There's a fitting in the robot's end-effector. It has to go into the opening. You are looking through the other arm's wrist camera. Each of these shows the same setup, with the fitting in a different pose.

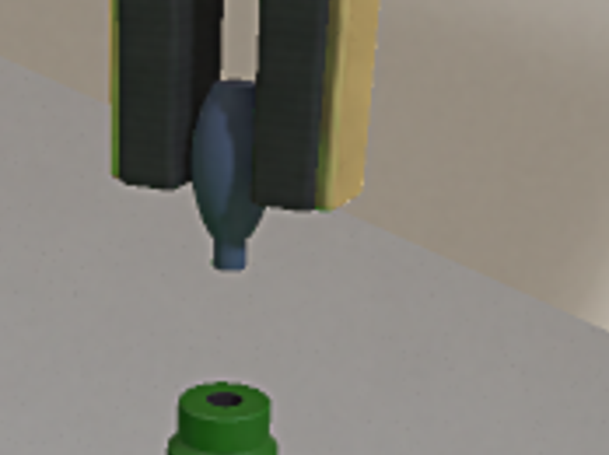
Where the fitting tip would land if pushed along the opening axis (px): (224, 399)

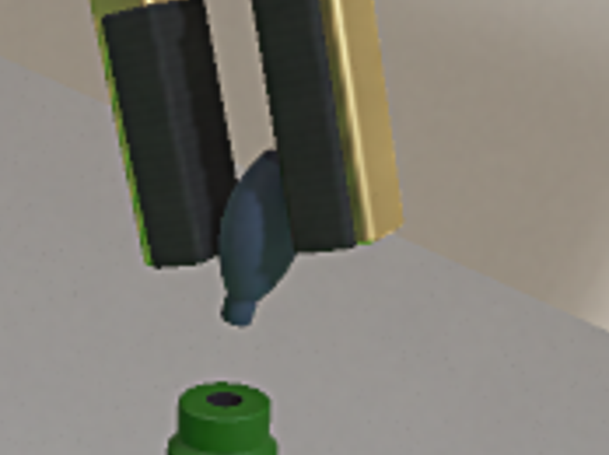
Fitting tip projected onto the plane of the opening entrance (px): (232, 392)

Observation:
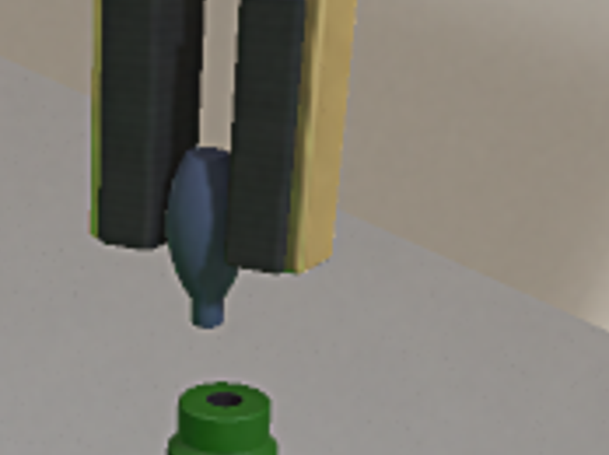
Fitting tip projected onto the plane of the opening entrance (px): (205, 391)

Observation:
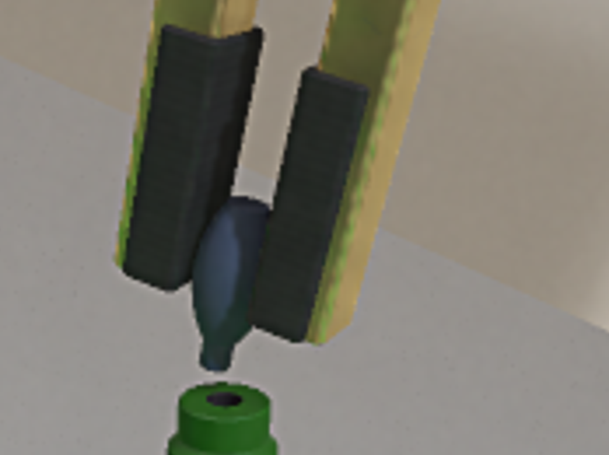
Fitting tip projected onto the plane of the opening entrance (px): (213, 398)

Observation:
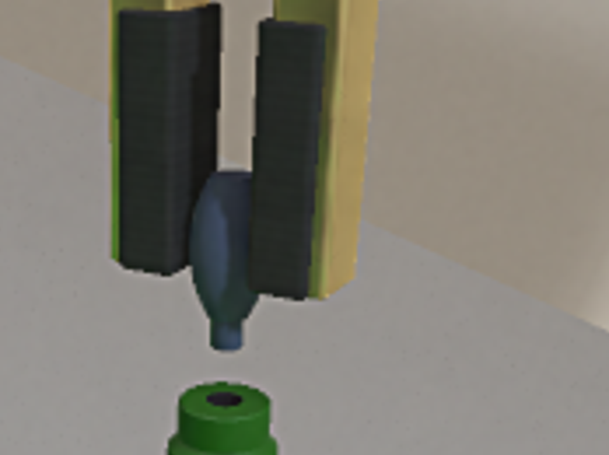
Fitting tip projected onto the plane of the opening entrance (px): (224, 399)

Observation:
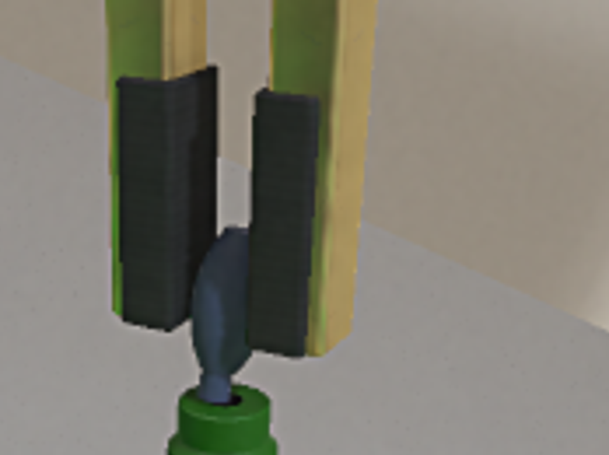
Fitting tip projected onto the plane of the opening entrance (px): (212, 401)

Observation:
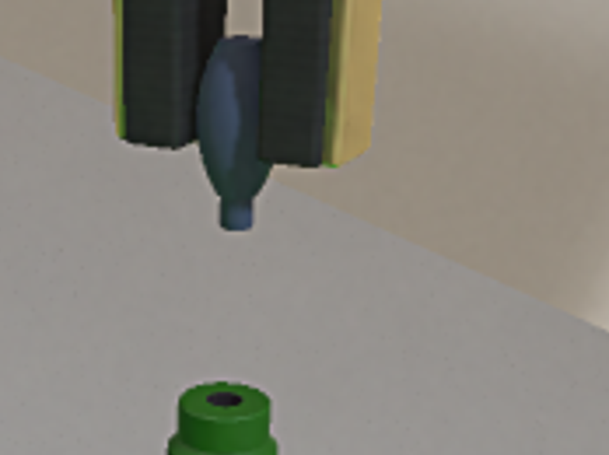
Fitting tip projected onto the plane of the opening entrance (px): (229, 395)

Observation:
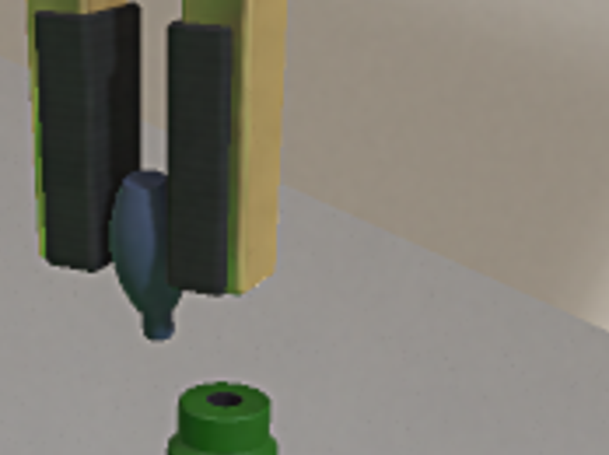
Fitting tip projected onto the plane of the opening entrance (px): (158, 383)
